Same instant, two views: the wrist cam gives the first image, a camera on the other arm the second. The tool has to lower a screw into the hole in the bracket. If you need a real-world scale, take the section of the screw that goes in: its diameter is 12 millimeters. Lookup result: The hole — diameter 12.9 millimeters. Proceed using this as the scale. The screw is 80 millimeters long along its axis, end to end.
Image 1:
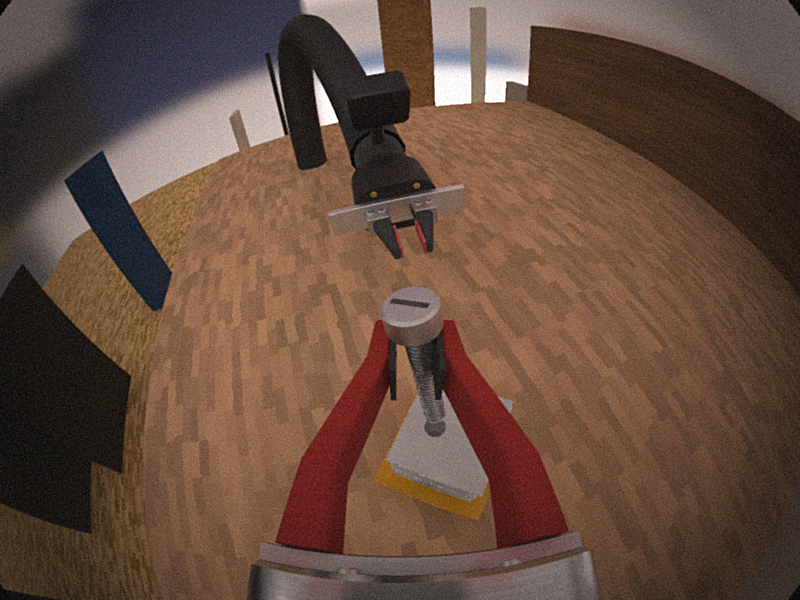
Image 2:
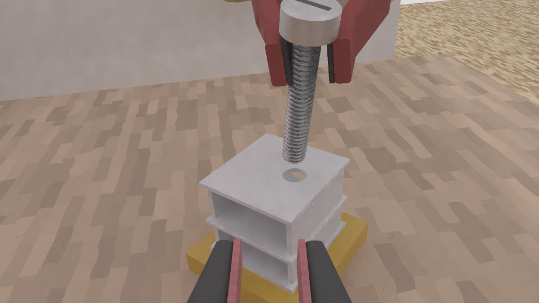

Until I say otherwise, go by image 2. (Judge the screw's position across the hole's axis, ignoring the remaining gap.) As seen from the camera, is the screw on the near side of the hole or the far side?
near

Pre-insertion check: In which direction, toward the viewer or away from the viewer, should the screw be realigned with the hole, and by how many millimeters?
Away from the viewer, 2.9 mm

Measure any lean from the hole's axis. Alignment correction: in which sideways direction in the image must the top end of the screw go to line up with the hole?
Left

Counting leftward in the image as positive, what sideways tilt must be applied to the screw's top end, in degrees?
5°

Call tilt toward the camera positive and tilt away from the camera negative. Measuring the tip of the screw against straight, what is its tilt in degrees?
-12°

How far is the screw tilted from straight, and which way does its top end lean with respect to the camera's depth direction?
12 degrees, top end toward the camera
